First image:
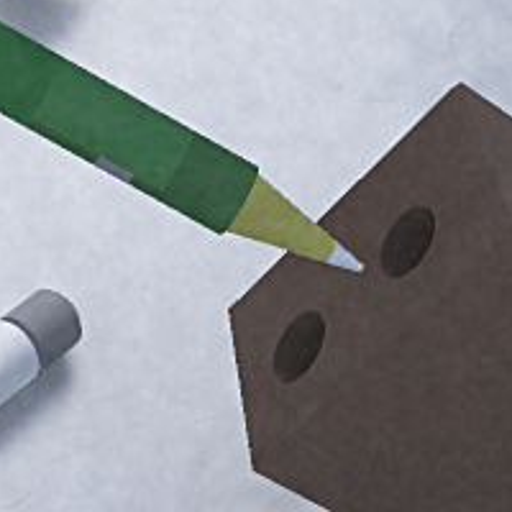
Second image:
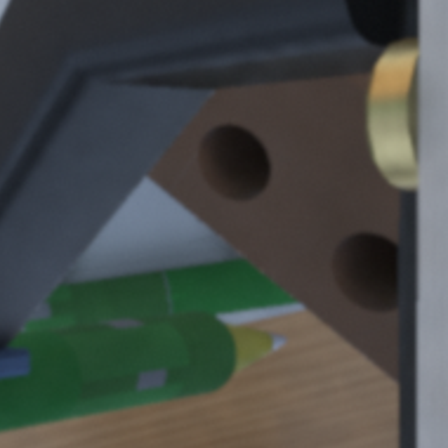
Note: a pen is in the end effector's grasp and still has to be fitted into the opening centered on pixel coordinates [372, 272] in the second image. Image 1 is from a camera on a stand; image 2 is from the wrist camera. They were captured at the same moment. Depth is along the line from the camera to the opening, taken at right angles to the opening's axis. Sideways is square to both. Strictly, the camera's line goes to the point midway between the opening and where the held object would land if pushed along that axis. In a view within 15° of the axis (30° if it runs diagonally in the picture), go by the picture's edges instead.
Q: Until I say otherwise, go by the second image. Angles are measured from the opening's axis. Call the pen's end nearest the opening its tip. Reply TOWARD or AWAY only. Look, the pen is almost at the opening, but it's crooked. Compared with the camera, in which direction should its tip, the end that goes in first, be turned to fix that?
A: TOWARD
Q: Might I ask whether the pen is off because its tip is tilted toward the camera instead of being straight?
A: No
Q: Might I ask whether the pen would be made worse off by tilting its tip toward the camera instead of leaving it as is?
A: No
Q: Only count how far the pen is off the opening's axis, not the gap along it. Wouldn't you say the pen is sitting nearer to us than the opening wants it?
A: No
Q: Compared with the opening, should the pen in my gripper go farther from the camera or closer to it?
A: It should go closer to the camera.
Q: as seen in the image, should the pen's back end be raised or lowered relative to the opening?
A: it should be lowered.
